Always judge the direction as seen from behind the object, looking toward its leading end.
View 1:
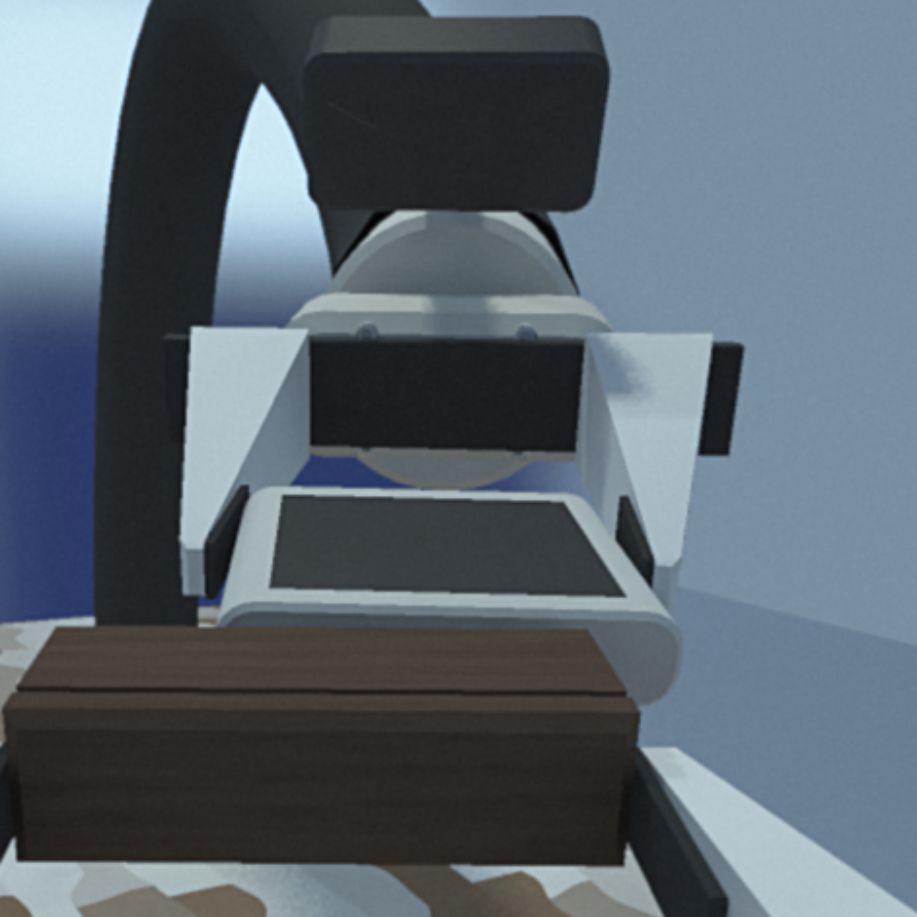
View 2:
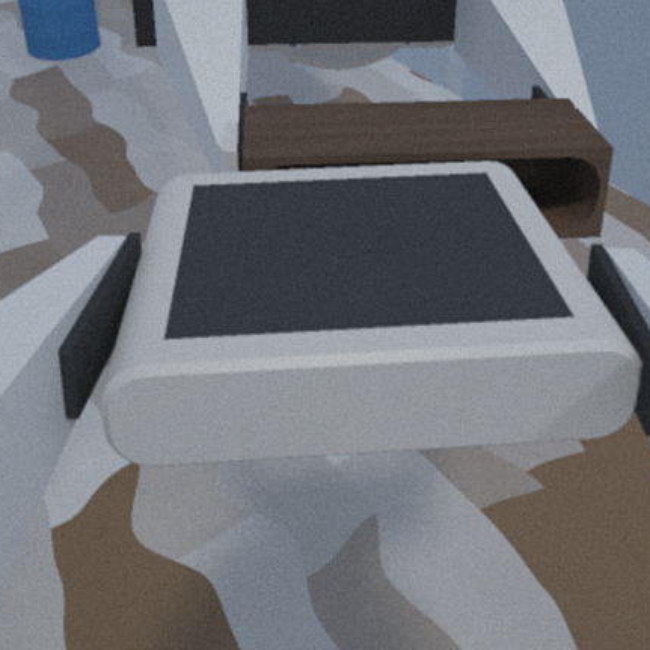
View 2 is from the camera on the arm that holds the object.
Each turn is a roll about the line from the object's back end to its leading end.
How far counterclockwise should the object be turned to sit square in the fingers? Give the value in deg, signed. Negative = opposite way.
-2
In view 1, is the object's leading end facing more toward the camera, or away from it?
toward
